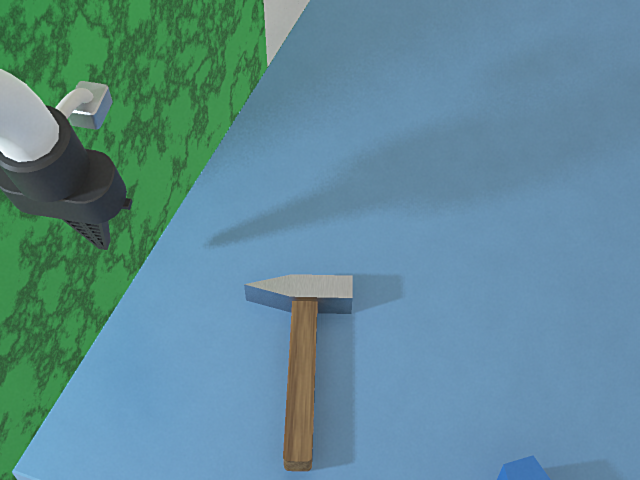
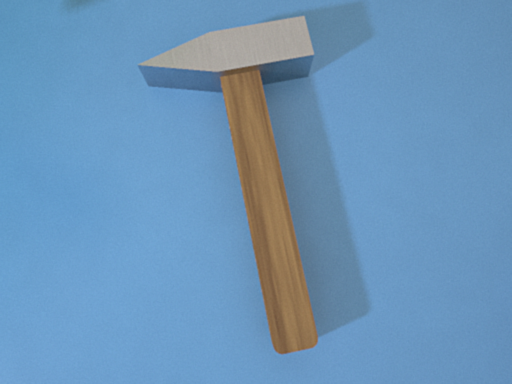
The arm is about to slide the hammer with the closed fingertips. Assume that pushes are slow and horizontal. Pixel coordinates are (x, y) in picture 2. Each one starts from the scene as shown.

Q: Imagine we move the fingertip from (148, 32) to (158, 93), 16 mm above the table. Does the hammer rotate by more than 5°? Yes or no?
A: Yes

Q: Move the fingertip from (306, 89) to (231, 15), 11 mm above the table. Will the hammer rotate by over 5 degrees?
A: Yes

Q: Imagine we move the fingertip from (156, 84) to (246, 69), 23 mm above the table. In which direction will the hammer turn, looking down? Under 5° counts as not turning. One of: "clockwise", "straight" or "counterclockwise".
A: straight

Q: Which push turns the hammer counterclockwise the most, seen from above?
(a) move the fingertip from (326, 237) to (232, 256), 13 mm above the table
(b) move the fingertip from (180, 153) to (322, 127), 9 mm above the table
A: (b)
